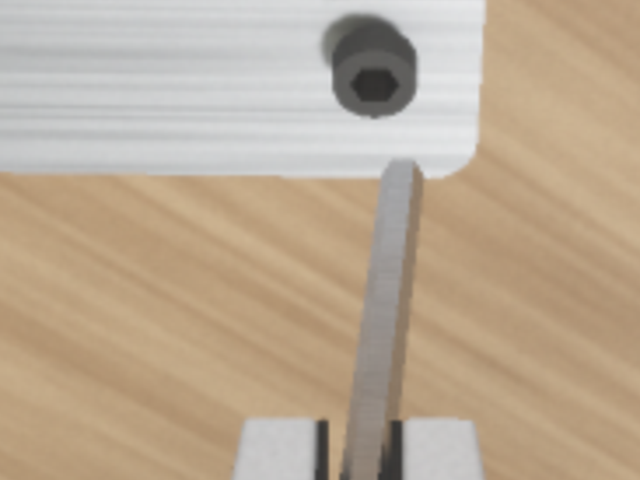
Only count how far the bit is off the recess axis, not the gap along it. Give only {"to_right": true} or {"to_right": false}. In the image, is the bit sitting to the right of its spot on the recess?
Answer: {"to_right": true}

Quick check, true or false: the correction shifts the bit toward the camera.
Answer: False

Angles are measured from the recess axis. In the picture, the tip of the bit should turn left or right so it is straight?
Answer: left

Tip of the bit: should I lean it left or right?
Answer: Left.

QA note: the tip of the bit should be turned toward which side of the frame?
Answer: Left

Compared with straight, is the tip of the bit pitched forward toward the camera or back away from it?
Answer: The tip is pitched back away from the camera.
